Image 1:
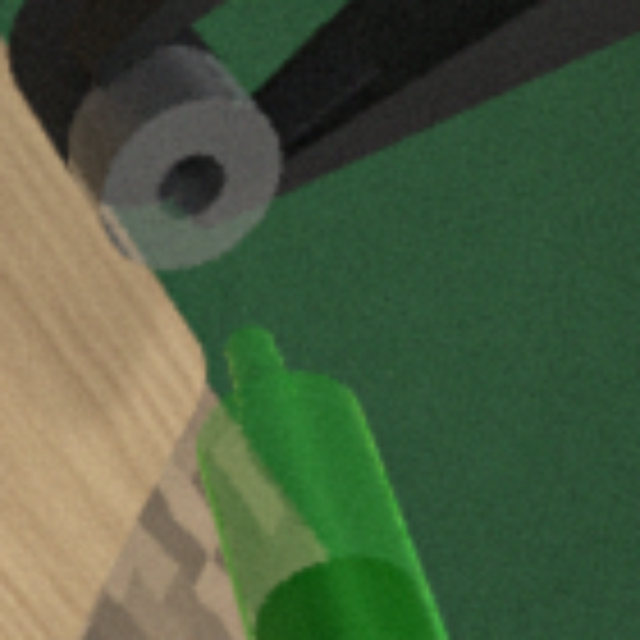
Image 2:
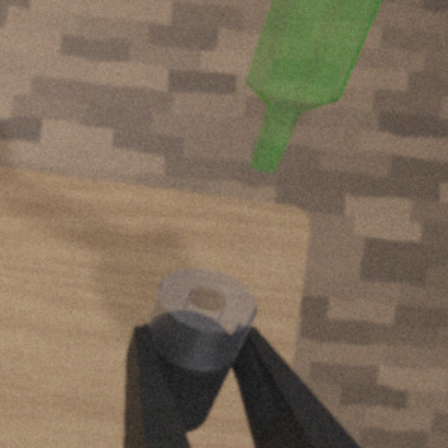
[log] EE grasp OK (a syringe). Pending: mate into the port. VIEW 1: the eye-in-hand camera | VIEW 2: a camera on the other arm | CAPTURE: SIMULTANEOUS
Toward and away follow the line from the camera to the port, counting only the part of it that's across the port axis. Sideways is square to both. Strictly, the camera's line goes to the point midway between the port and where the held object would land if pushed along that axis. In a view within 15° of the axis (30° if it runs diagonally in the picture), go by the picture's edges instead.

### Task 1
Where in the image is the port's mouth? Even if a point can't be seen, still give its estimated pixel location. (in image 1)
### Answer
[191, 187]

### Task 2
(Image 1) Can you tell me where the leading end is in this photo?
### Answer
[248, 345]

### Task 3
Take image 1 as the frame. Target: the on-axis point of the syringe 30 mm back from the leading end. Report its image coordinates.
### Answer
[322, 572]

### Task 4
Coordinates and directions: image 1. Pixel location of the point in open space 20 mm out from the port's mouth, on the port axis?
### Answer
[266, 294]

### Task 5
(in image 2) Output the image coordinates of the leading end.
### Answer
[262, 167]

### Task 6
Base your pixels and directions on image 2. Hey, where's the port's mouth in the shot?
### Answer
[207, 298]

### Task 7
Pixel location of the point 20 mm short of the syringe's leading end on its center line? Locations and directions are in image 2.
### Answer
[309, 43]

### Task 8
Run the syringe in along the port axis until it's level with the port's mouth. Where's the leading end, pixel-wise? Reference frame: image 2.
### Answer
[215, 286]

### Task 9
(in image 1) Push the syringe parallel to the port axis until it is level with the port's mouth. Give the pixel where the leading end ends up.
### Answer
[147, 191]

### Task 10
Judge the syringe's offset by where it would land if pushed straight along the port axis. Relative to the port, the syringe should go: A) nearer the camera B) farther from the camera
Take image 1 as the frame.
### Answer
B
